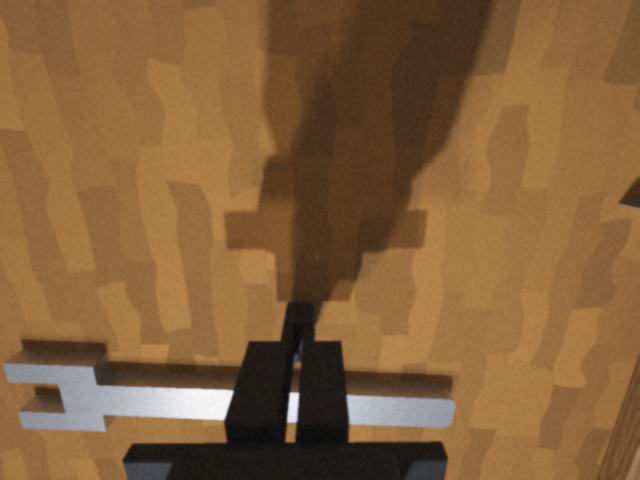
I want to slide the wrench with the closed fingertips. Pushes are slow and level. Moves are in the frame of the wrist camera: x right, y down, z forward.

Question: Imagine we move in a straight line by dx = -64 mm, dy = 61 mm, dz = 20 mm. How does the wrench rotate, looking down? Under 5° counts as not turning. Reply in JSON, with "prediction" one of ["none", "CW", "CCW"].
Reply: {"prediction": "none"}
